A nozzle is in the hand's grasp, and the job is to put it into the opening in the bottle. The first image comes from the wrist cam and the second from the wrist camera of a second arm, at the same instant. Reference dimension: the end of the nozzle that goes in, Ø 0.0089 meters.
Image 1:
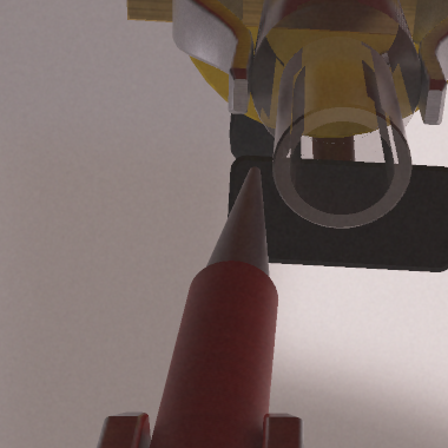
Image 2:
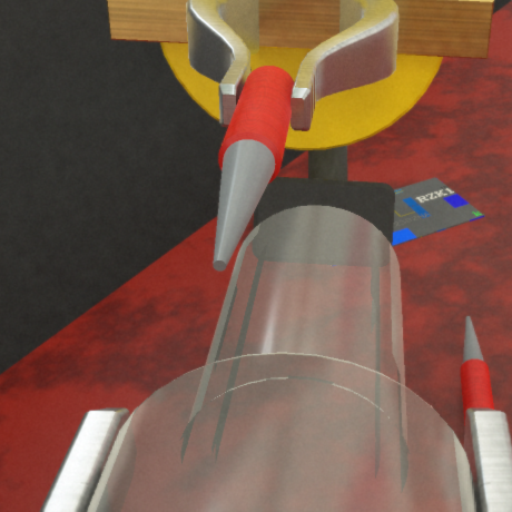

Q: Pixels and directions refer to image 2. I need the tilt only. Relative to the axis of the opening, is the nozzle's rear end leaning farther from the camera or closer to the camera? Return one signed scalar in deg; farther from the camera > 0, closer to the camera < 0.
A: 0

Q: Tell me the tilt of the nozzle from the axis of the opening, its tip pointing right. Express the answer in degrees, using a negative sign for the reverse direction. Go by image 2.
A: 1
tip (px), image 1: (254, 171)
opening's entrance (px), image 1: (342, 169)
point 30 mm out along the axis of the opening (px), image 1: (349, 277)
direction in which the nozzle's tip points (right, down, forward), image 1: [0.04, -0.45, 0.89]
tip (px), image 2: (219, 265)
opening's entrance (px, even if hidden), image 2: (318, 276)
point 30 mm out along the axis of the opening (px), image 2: (330, 176)
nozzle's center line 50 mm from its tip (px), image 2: (260, 122)
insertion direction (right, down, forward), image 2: [0.00, 0.45, -0.89]
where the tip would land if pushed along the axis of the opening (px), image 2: (216, 275)
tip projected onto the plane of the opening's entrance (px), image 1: (255, 165)

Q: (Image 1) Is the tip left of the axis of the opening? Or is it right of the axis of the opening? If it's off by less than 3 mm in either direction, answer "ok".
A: left

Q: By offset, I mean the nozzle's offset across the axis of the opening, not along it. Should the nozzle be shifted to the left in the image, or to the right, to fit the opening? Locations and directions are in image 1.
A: It should be shifted to the right.
